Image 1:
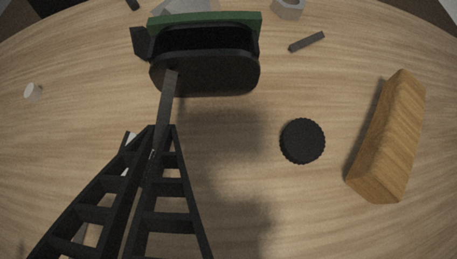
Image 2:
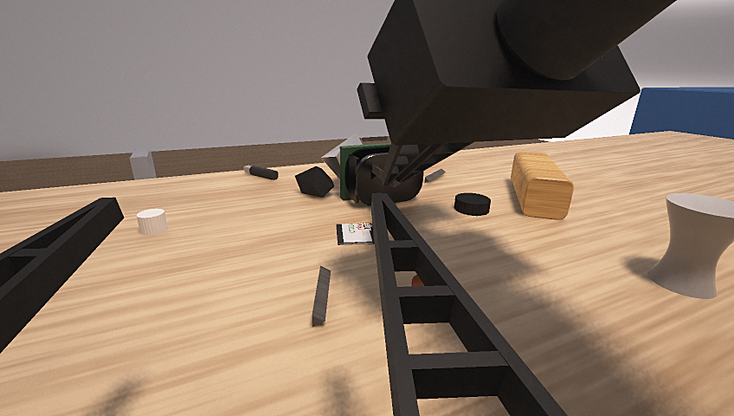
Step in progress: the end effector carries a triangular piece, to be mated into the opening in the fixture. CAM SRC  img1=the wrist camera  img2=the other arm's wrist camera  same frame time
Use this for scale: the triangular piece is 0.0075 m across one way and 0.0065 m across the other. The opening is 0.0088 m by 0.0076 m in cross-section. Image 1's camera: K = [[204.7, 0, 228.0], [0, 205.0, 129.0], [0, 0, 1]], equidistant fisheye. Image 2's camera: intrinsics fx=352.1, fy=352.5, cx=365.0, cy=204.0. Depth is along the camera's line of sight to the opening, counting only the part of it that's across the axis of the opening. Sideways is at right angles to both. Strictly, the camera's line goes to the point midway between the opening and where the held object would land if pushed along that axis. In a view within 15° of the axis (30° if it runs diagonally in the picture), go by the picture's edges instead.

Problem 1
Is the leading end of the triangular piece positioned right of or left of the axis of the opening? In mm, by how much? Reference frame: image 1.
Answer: 2 mm left
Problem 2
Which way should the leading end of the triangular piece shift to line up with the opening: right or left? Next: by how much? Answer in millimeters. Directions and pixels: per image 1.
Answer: 2 mm right
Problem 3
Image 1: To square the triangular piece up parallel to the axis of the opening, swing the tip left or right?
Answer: Left
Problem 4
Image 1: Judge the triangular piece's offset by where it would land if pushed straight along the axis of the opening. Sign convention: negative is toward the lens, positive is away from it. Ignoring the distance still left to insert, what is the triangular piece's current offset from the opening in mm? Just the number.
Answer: -6
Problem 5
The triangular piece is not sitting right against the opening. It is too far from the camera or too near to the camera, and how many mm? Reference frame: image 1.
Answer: Too near to the camera, by 6 mm.
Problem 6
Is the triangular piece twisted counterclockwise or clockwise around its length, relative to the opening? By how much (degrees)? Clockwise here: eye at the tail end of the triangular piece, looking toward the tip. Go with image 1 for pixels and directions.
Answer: Unclear from this view: probably between 17.0° clockwise and 12.0° counterclockwise. A closer look or another angle would help.
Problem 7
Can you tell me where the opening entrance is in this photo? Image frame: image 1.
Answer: [174, 75]
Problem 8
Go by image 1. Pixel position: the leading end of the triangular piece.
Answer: [171, 72]
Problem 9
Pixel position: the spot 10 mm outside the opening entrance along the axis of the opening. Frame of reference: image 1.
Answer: [172, 89]
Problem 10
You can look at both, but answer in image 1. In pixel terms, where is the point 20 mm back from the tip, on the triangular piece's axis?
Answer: [165, 101]
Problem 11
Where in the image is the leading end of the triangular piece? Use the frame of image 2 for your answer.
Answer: [374, 168]
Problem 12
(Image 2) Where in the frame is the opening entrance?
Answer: [373, 174]
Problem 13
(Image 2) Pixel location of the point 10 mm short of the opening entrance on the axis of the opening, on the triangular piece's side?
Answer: [378, 177]
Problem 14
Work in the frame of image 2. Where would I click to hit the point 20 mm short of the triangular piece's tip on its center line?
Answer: [382, 174]
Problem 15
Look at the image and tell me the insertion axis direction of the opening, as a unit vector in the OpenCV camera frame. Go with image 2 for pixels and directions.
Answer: [-0.41, -0.33, 0.85]
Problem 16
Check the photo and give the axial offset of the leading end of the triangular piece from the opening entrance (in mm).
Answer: 2
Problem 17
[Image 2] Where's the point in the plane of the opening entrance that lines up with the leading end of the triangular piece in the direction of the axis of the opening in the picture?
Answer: [373, 167]
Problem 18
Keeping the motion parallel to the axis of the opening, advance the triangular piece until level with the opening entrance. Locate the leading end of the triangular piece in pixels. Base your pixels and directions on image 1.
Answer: [171, 70]
